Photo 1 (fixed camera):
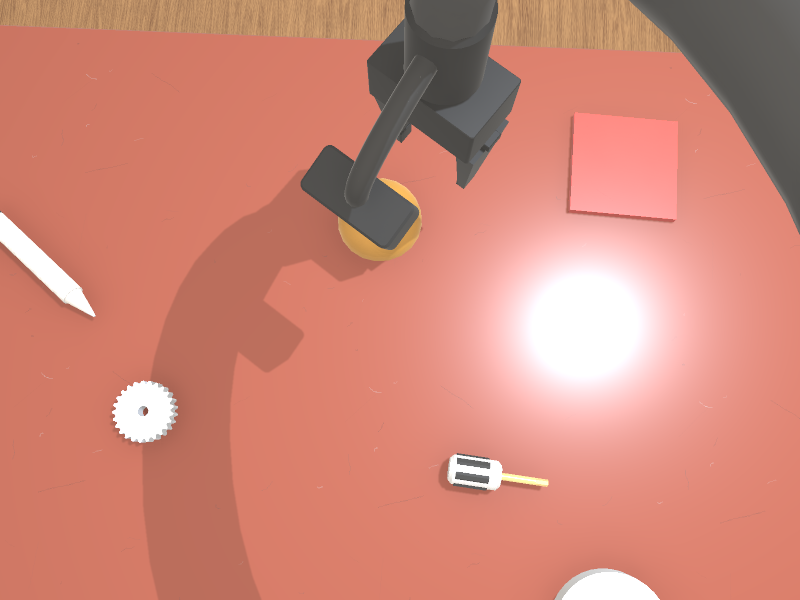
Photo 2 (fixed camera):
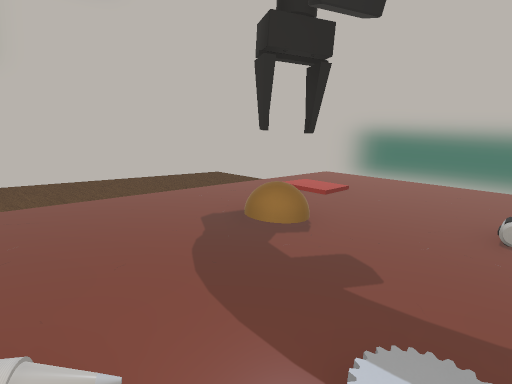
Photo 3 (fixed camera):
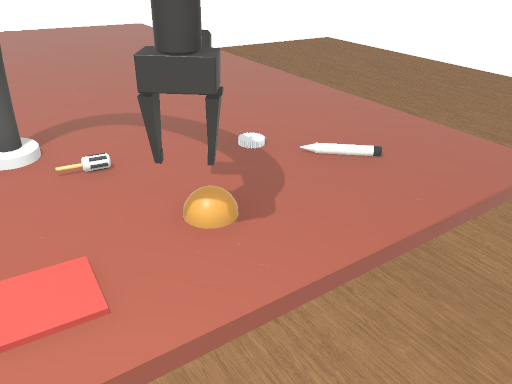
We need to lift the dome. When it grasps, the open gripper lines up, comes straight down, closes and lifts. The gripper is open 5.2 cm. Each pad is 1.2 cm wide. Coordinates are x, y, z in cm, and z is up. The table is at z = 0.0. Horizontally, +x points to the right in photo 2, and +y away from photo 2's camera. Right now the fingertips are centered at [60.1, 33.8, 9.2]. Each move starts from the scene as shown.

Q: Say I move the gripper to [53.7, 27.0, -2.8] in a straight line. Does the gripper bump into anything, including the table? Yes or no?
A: Yes

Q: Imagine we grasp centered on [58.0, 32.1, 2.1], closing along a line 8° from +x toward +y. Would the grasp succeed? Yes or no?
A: No
